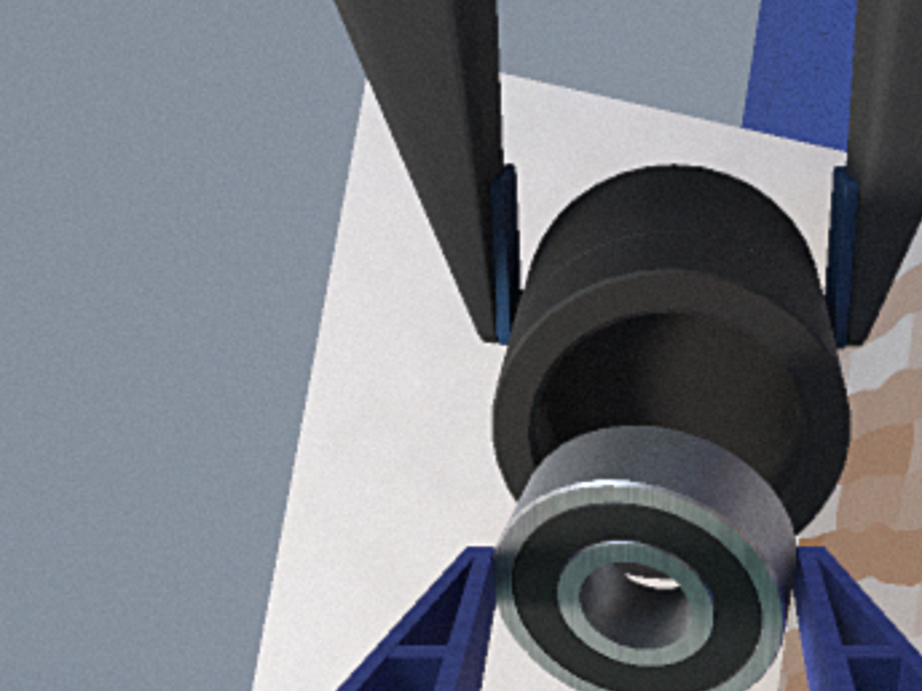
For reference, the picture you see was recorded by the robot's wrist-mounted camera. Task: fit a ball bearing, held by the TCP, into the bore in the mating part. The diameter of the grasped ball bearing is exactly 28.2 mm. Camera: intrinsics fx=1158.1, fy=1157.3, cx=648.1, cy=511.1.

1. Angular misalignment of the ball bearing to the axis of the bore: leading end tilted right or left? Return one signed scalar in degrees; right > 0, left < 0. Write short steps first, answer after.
Leading end at (655, 546)
10 mm back along its center line: (632, 611)
If it were straight, that would be at (653, 610)
The difference has a component of 20.6 px left
At about 10.83 px/mm, that's 20.6 / 10.83 = 1.9 mm
Its back end leans asin(1.9 / 10) = 11° that way, so its leading end points right
Answer: 11

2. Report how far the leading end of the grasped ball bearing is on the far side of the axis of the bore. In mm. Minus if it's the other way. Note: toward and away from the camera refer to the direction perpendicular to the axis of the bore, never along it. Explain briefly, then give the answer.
Leading end at (655, 546), bore at (670, 439)
Gap along the axis ≈ 13.5 mm
Pushed straight in, it lands at (658, 473)
Its miss has a component of 33.7 px farther from the camera
Scale that way ≈ 7.89 px/mm
Offset = 33.7 / 7.89 = 4.3 mm
Answer: 4.3

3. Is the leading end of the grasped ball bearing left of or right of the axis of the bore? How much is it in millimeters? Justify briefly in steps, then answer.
Leading end at (655, 546), bore at (670, 439)
Gap along the axis ≈ 13.5 mm
Pushed straight in, it lands at (658, 473)
Its miss has a component of 11.5 px left
Scale that way ≈ 9.28 px/mm
Offset = 11.5 / 9.28 = 1.2 mm
Answer: left, 1.2 mm

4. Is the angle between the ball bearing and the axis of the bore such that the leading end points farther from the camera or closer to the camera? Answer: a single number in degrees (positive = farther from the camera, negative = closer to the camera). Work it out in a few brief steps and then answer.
Leading end at (655, 546)
10 mm back along its center line: (632, 611)
If it were straight, that would be at (653, 610)
The difference has a component of 3.6 px farther from the camera
At about 8.4 px/mm, that's 3.6 / 8.4 = 0.4 mm
Its back end leans asin(0.4 / 10) = 2° that way, so its leading end points closer to the camera
Answer: -2
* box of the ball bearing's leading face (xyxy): [520, 425, 797, 651]
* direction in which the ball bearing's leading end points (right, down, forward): [0.21, -0.58, 0.78]
